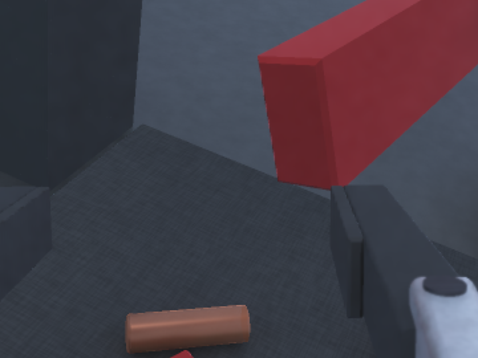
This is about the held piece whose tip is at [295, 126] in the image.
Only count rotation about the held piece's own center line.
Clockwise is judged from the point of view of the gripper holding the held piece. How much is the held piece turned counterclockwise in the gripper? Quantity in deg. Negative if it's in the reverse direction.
-6
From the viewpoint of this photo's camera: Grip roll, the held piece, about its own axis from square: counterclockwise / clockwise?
counterclockwise
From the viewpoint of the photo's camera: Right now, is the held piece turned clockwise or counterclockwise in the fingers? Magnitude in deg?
counterclockwise, 6°
